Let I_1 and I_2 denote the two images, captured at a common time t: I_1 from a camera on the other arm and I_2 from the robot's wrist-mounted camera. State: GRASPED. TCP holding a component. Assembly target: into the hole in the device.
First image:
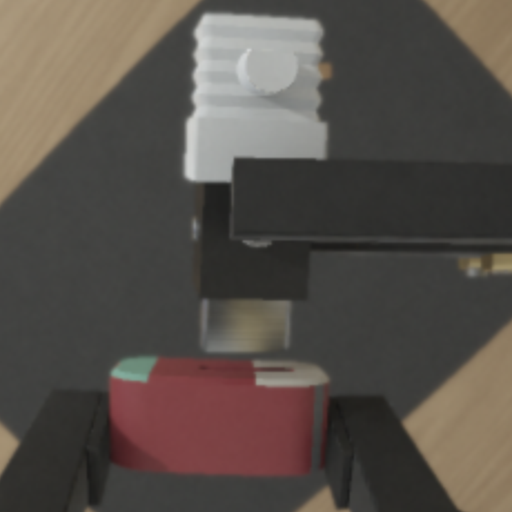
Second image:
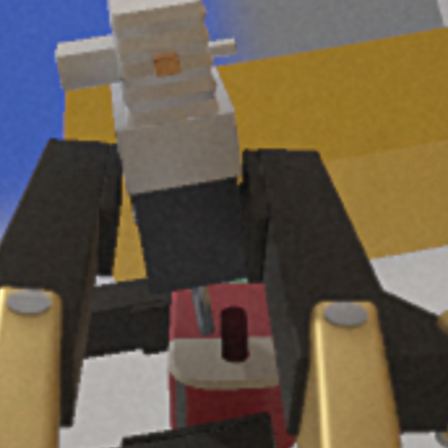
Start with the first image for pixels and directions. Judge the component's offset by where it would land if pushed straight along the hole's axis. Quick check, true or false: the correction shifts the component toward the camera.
False
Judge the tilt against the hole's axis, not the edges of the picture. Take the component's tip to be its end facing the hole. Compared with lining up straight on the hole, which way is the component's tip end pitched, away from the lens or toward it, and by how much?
Away from the lens, 6°
